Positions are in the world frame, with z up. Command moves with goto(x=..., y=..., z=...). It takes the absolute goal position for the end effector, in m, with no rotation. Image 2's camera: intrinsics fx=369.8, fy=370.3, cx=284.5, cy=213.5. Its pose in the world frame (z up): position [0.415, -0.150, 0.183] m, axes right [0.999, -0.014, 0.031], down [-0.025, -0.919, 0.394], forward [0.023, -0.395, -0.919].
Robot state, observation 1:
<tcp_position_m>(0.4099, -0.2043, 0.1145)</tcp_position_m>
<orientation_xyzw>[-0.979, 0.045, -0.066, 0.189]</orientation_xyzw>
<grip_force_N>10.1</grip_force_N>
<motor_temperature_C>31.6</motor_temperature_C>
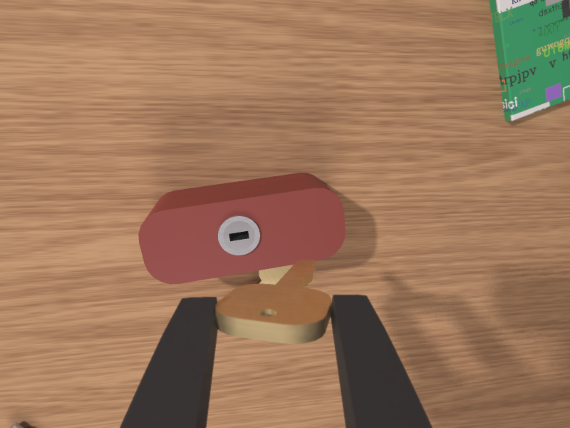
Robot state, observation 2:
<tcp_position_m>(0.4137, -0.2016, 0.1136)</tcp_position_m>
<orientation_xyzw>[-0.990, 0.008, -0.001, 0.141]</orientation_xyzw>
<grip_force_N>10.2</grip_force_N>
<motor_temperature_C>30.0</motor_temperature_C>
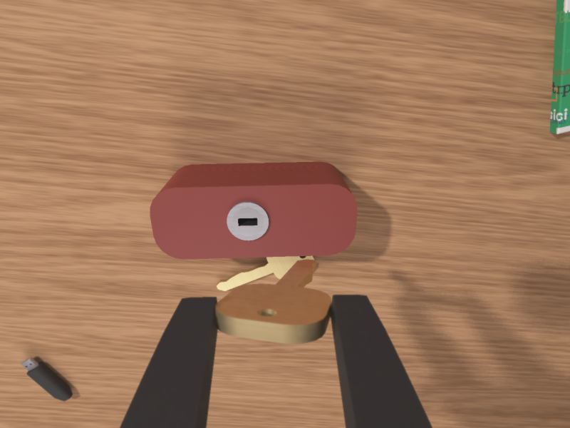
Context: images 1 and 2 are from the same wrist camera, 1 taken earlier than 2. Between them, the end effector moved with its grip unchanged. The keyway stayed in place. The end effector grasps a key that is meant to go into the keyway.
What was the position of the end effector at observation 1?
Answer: (0.4099, -0.2043, 0.1145)

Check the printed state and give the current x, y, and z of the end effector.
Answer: (0.4137, -0.2016, 0.1136)

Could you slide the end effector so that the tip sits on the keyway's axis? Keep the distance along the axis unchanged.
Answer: goto(x=0.3901, y=-0.2009, z=0.1136)

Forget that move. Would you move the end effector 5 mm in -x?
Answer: goto(x=0.4087, y=-0.2016, z=0.1136)
